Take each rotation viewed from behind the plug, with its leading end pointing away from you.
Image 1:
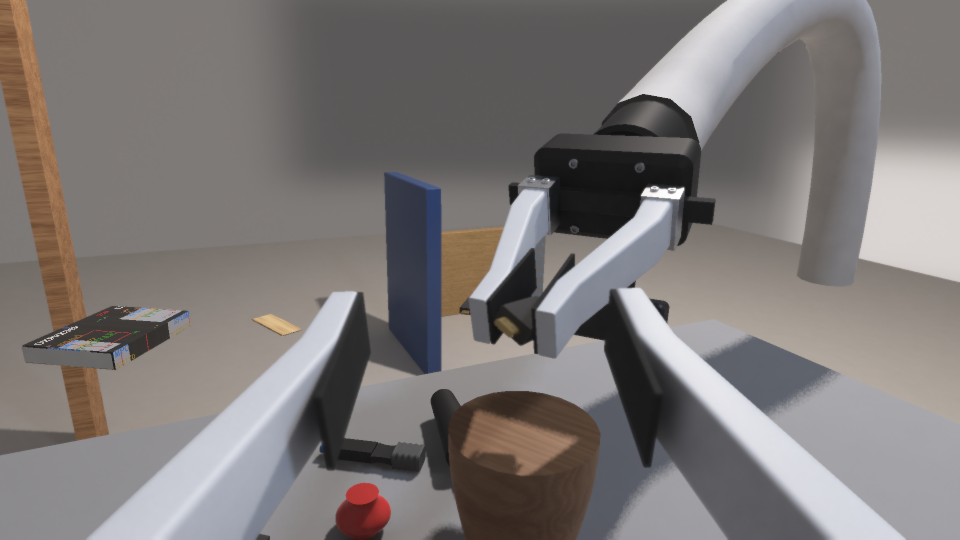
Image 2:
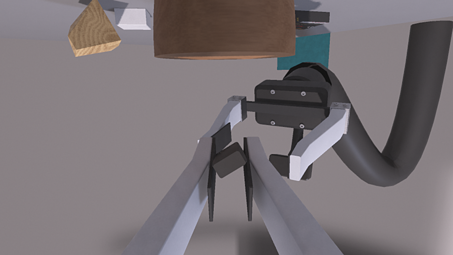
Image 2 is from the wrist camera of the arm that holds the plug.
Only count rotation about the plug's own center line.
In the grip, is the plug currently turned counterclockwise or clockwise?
Counterclockwise
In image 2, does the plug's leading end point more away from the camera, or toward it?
Away
